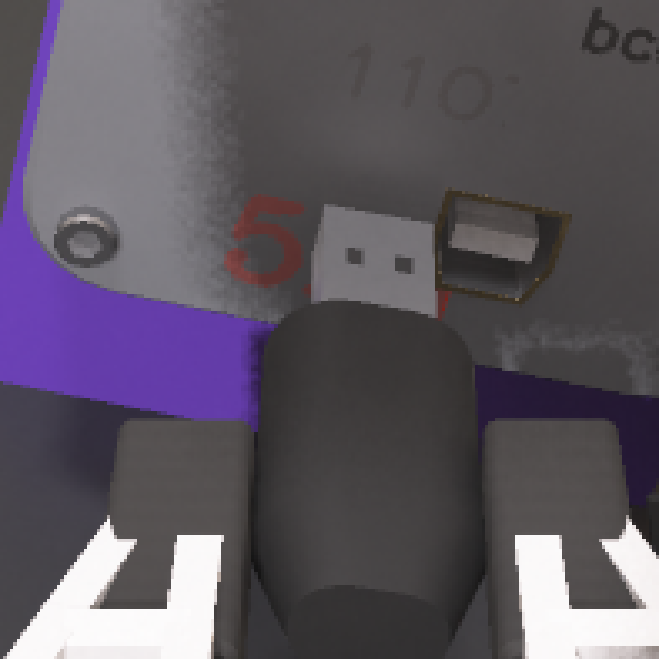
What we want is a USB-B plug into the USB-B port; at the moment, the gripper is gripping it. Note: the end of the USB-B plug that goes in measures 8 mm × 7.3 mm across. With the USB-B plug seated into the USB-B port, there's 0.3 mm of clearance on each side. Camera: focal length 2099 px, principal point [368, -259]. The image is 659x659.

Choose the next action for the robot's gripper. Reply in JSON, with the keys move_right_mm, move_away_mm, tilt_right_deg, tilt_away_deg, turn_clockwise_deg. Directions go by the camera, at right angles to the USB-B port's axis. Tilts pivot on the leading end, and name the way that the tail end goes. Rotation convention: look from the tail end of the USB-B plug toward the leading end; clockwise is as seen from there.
{"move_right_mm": 9.3, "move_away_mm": 2.7, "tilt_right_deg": 0, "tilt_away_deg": 0, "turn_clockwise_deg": 2}
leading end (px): [368, 252]
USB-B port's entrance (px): [494, 249]
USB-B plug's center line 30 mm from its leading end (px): [368, 559]
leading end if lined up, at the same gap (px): [496, 276]
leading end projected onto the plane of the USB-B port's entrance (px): [368, 225]
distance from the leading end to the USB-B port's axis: 9.7 mm
